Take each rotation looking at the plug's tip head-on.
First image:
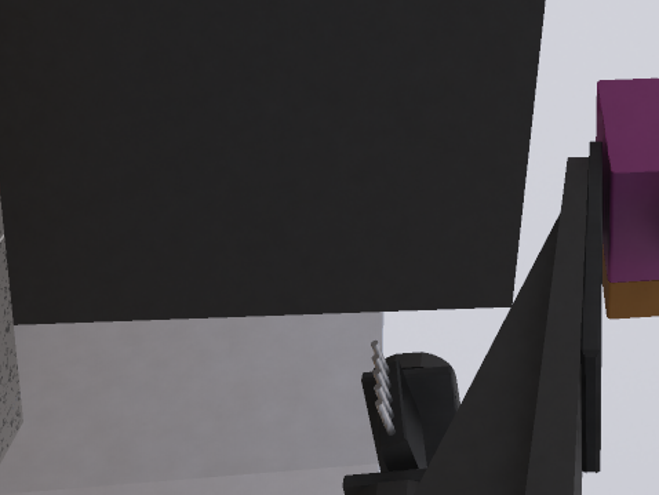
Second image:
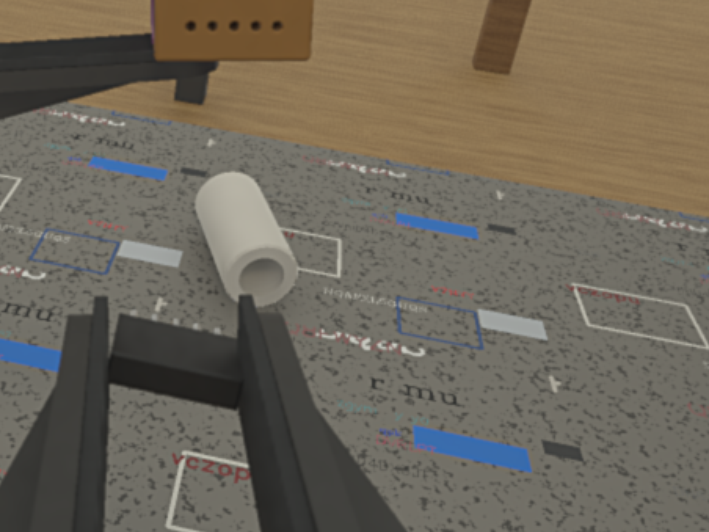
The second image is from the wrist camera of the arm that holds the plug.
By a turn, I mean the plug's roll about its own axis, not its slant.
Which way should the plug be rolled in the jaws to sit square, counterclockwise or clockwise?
clockwise
